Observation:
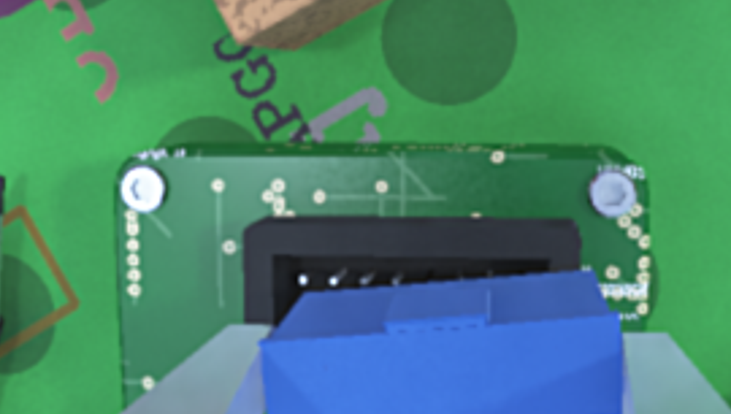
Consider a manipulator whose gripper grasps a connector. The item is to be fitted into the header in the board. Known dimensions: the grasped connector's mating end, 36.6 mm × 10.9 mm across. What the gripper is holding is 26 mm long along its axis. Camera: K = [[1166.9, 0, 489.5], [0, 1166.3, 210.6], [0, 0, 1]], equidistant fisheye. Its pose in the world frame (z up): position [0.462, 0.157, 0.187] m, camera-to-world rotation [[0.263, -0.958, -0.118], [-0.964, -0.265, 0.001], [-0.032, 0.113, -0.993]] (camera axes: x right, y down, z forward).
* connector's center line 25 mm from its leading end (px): (442, 379)
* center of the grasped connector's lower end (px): (451, 323)
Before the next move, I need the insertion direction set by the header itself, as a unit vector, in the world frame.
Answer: [0.00, 0.00, -1.00]
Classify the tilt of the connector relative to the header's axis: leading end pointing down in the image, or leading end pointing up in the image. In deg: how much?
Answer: up, 2°
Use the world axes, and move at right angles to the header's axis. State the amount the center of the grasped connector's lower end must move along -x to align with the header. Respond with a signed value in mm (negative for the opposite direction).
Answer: 0.2
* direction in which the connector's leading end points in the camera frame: [0.01, -0.14, 0.99]
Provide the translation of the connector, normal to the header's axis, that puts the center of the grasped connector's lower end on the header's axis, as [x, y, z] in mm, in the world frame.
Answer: [-0.2, 6.3, 0.0]
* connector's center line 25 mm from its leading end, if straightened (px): (436, 372)
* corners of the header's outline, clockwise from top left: (271, 254), (550, 258), (548, 344), (273, 338)
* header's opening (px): (409, 299)
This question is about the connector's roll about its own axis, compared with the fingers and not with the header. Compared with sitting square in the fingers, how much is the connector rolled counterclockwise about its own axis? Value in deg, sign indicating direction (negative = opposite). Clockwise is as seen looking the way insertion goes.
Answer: 5
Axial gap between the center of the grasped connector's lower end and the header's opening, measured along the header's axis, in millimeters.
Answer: Can't tell exactly when looking along the axis: about 1 to 18 mm. A look from the side would help.
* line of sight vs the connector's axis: 14°
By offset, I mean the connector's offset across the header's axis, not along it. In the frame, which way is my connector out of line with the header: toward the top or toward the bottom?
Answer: bottom
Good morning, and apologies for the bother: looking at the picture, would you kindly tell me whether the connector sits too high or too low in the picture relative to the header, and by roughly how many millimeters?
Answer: Too low, by 1.4 mm
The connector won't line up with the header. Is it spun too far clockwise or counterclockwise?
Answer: It's spun 5° too far counterclockwise.
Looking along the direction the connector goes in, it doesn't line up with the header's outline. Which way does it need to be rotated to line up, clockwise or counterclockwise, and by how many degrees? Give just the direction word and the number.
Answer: clockwise 5
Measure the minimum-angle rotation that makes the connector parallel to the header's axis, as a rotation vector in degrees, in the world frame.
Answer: [-2, 1, 0]
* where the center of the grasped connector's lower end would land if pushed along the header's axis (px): (455, 310)
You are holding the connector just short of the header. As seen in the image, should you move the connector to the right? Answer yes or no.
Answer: No
